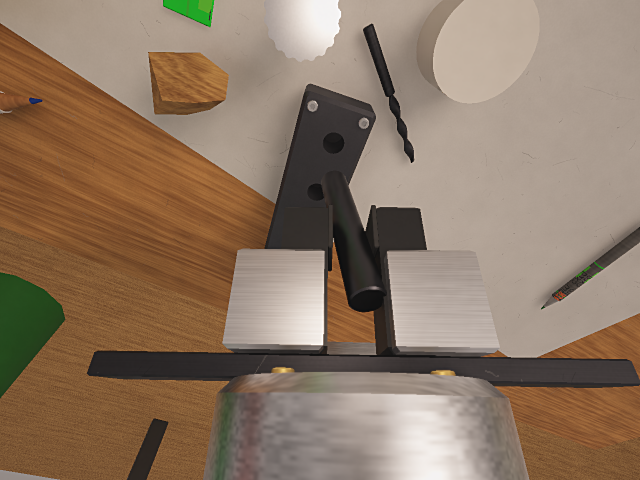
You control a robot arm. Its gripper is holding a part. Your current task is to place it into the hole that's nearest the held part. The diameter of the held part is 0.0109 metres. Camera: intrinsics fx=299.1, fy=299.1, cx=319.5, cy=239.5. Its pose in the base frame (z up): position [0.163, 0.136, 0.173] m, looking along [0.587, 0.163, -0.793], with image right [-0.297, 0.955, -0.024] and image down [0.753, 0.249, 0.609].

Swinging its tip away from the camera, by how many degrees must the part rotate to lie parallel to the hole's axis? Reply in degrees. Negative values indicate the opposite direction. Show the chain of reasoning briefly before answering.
If it were straight, the part would be seen about 26° from end-on
It's seen about 31° from end-on
Its tail end leans 31 - 26 = 5° farther from the camera, so its tip points closer to the camera
Final answer: +5
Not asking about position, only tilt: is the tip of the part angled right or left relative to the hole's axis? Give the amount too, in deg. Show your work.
Tip at [333, 181]
50 mm back along its center line: [357, 264]
If it were straight, that would be at [335, 258]
The difference has a component of 22.3 px right
At about 3.34 px/mm, that's 22.3 / 3.34 = 6.7 mm
Its tail end leans asin(6.7 / 50) = 8° that way, so its tip points left
Final answer: Left, 8°
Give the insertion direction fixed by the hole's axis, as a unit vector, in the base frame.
[0.00, 0.00, -1.00]
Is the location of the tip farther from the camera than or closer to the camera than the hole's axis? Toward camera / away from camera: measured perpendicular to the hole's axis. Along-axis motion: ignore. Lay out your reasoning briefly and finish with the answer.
Tip at [333, 181], hole at [333, 143]
Gap along the axis ≈ 36.3 mm
Pushed straight in, it lands at [332, 150]
Its miss has a component of 6.8 px farther from the camera
Scale that way ≈ 1.88 px/mm
Offset = 6.8 / 1.88 = 3.6 mm
Final answer: Farther
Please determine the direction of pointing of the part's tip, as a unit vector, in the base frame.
[-0.02, -0.15, -0.99]
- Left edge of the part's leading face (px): [322, 182]
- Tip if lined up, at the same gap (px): [334, 173]
